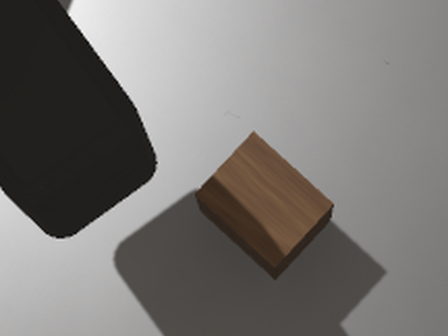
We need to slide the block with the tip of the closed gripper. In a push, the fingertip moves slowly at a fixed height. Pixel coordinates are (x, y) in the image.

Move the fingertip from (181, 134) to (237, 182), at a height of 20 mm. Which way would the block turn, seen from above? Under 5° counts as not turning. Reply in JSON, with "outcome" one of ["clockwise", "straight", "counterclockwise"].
{"outcome": "straight"}
